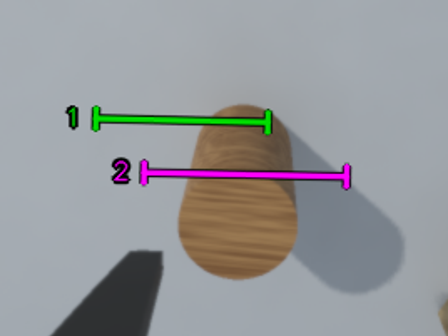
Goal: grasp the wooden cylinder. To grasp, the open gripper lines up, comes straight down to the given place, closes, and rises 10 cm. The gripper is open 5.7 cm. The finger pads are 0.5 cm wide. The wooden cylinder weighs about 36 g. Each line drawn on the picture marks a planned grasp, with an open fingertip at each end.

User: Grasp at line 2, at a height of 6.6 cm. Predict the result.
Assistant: The fingers miss it, and close on air.
